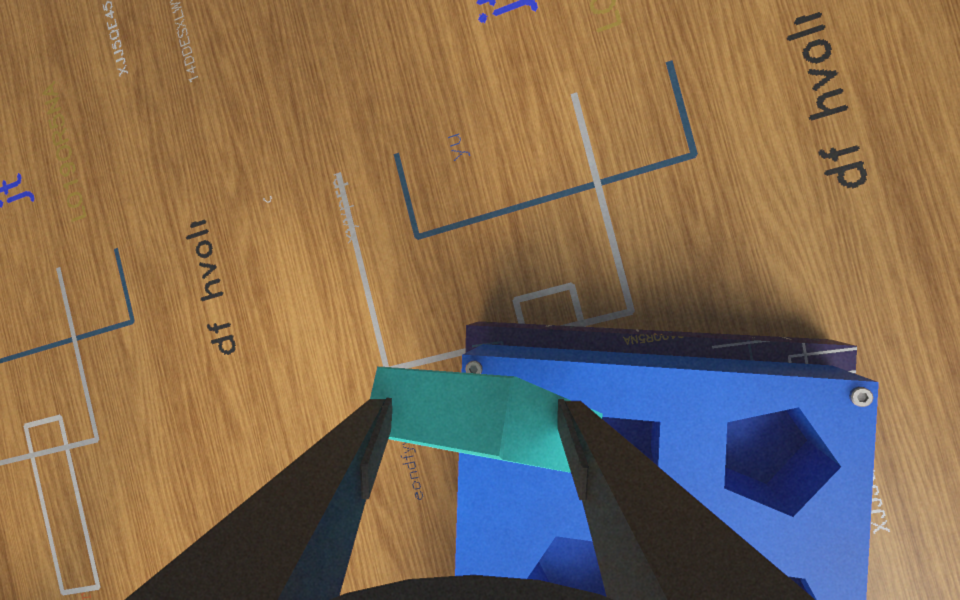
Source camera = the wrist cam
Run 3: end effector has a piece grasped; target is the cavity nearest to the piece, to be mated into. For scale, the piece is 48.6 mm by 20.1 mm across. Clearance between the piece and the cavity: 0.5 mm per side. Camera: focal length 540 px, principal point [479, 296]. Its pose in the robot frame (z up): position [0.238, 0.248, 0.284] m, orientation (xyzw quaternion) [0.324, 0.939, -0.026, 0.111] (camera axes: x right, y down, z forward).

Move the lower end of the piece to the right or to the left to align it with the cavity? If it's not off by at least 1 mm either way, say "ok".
right

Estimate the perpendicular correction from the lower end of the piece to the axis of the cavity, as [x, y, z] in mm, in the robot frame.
[-9.6, 19.5, 0.0]

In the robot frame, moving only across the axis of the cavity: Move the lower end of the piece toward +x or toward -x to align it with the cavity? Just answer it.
-x

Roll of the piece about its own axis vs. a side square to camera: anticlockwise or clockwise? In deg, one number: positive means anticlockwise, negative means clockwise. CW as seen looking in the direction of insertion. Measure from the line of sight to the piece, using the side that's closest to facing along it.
+6

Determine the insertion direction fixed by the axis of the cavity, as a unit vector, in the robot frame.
[0.00, 0.00, -1.00]

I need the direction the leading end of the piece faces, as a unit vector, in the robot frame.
[-0.07, 0.50, -0.86]

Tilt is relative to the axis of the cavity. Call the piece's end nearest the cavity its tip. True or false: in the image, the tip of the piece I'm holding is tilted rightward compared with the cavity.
True

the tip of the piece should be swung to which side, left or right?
left

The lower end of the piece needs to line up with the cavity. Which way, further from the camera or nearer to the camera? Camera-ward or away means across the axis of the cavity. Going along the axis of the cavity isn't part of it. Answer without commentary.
further

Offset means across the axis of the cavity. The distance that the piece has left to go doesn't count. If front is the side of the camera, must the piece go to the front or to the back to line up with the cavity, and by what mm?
To the back, 4.5 mm.

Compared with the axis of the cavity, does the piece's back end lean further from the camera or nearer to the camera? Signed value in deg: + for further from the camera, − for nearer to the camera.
-16

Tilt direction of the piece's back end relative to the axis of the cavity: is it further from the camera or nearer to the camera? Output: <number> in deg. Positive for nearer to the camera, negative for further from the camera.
+16

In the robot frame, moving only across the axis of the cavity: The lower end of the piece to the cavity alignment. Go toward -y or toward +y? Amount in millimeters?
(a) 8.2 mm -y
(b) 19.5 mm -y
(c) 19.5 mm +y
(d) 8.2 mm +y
c
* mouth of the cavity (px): [593, 442]
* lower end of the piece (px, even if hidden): [534, 435]
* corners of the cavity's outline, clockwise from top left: [531, 410], [660, 421], [658, 476], [529, 462]
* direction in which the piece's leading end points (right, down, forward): [0.55, 0.33, 0.76]
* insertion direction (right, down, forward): [0.23, -0.02, 0.97]
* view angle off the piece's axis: 29 degrees
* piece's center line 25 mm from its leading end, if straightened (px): [524, 458]
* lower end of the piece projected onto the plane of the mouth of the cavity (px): [543, 416]
